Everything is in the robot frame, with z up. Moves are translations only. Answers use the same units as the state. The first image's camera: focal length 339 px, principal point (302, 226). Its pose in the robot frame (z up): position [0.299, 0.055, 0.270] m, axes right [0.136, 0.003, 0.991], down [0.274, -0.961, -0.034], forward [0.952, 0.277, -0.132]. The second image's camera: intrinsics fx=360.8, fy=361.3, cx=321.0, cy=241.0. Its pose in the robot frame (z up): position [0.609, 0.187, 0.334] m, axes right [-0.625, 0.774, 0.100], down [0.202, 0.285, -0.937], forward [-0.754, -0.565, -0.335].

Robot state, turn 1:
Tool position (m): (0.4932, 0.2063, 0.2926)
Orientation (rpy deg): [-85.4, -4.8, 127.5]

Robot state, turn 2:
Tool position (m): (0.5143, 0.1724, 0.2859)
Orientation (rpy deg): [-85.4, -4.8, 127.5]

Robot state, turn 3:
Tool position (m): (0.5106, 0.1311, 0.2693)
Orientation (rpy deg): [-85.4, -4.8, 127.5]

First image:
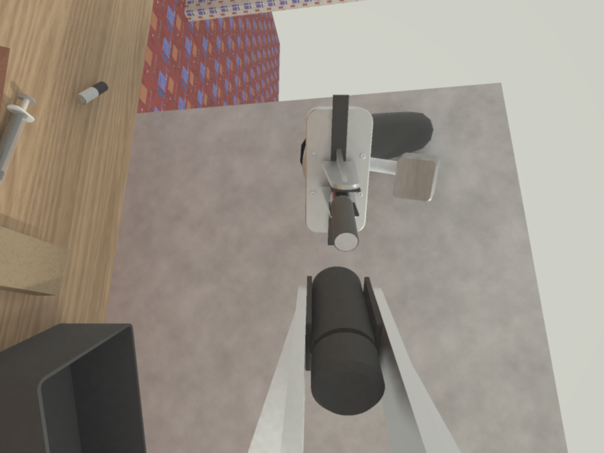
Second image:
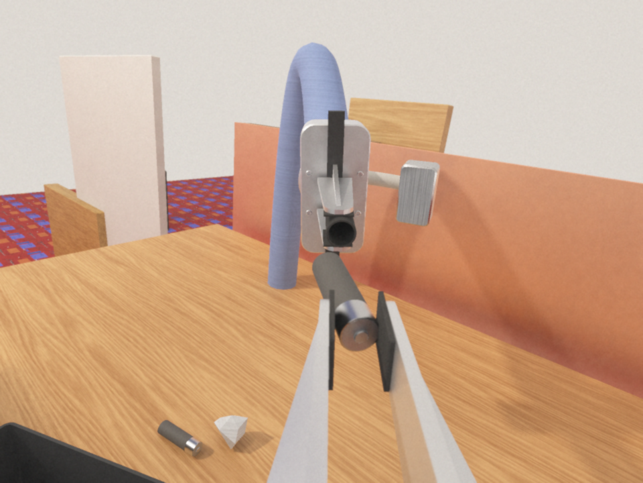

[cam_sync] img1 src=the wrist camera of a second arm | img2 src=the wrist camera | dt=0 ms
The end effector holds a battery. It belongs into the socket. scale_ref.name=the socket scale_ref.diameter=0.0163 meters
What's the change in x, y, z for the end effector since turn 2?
(-0.0037, -0.0413, -0.0166)
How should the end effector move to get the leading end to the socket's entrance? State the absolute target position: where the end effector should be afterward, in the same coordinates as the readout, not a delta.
(0.4564, 0.1005, 0.2652)
